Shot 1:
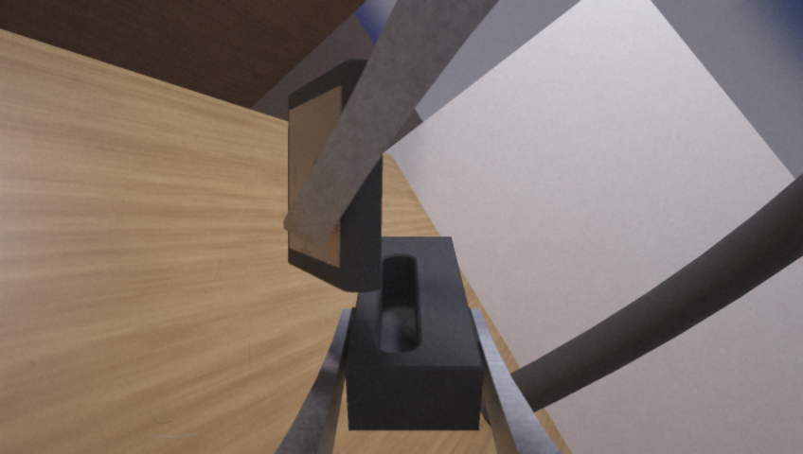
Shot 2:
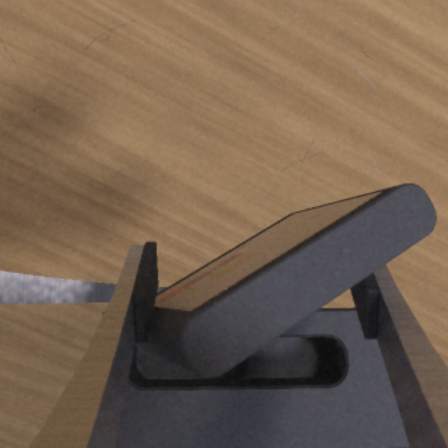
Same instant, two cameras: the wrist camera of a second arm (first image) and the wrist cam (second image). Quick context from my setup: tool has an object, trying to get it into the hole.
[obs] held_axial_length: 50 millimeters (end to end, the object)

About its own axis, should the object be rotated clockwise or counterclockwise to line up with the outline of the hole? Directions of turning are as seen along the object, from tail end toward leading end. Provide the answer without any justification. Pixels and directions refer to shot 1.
clockwise

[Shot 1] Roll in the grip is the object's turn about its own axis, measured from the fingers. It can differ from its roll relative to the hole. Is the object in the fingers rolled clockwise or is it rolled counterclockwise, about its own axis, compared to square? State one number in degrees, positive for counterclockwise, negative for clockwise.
29

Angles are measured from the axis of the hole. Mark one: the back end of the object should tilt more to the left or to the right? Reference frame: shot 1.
left

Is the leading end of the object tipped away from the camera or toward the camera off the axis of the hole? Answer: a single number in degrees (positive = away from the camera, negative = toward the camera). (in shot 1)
-18
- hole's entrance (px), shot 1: [398, 294]
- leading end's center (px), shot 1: [328, 274]
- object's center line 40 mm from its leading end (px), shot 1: [329, 120]
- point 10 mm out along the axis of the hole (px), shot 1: [398, 261]
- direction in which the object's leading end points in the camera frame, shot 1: [-0.02, 1.00, 0.08]
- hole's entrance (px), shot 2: [235, 362]
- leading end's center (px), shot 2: [225, 277]
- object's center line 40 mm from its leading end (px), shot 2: [295, 273]
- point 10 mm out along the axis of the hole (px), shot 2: [235, 366]
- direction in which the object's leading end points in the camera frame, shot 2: [-0.30, 0.23, 0.93]
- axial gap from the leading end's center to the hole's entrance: 7.1 mm
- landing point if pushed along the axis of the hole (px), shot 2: [226, 277]
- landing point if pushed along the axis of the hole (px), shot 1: [329, 297]

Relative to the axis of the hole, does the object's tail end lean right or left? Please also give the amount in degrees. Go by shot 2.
right, 18°

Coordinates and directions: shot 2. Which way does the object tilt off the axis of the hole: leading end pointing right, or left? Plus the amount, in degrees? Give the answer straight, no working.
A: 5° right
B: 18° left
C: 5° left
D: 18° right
B

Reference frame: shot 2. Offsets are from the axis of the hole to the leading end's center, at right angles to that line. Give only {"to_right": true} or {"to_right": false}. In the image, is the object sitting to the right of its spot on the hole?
{"to_right": false}

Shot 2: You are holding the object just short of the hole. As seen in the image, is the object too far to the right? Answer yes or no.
No
